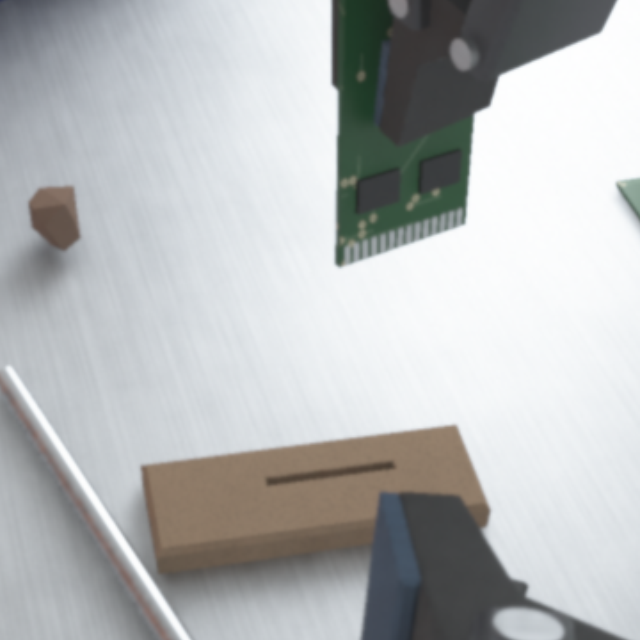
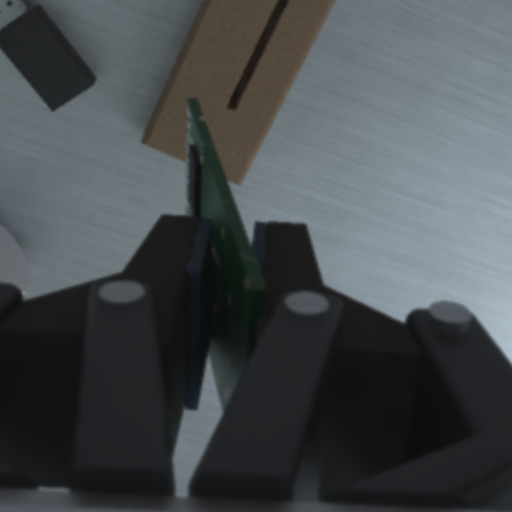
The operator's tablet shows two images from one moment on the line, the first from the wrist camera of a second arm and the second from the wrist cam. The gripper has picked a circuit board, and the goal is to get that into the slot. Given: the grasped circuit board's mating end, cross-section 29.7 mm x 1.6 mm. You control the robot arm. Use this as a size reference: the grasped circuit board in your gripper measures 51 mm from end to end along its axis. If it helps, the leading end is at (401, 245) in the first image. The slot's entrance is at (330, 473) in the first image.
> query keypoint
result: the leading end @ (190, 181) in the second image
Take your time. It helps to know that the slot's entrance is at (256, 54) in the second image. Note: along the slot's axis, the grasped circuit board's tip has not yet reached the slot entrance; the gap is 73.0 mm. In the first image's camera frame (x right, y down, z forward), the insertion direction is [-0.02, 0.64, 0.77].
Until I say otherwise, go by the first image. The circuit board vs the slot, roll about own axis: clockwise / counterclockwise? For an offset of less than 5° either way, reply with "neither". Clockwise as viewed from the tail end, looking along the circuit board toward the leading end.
counterclockwise
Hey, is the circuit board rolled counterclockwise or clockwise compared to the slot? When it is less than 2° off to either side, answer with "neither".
counterclockwise
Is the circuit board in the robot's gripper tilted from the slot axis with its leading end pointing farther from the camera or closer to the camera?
closer
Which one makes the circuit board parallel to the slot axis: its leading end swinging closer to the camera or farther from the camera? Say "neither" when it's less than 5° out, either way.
farther
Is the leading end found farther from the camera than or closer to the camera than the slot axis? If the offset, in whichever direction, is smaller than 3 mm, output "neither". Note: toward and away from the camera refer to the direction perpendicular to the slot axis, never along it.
closer
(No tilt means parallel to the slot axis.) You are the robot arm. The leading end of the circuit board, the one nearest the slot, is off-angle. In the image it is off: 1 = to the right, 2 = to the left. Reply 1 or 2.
1
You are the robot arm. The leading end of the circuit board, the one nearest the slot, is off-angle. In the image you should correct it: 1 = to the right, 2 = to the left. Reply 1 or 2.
2
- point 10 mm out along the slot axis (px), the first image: (332, 443)
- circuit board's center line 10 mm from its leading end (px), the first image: (404, 194)
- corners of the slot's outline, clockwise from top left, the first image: (265, 478), (392, 460), (395, 468), (267, 485)
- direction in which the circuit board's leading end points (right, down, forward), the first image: [0.01, 0.78, 0.63]
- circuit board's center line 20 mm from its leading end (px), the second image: (209, 246)
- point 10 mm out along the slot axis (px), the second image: (257, 66)
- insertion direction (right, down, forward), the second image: [-0.10, -0.47, 0.87]
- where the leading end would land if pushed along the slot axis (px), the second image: (203, 62)
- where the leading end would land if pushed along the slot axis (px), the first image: (372, 503)
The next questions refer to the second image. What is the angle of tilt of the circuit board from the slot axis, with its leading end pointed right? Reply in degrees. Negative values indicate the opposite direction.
-10
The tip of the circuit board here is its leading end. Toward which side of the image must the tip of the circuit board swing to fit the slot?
Right
